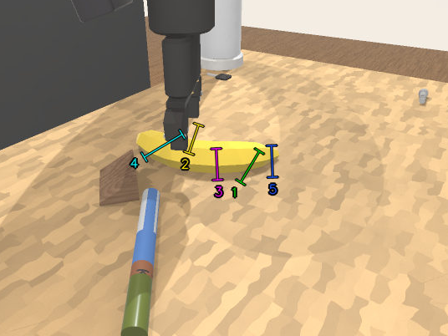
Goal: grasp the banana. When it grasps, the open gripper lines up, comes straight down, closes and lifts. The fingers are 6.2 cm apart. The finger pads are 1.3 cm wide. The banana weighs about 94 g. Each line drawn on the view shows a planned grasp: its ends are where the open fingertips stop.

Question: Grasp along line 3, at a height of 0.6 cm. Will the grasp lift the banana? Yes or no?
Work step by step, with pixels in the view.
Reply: Open fingertips: (217, 179) and (216, 148)
Way in: clear.
The fingers overlap it by 2.3 cm from their tips.
Width at the pads: 3.3 cm
Once gripped, the pads press on it head-on.
Weight: about 94 g
Center of mass: (196, 152), 2.5 cm horizontally from the middle of where it's gripped
The pads can hold that.
Answer: Yes
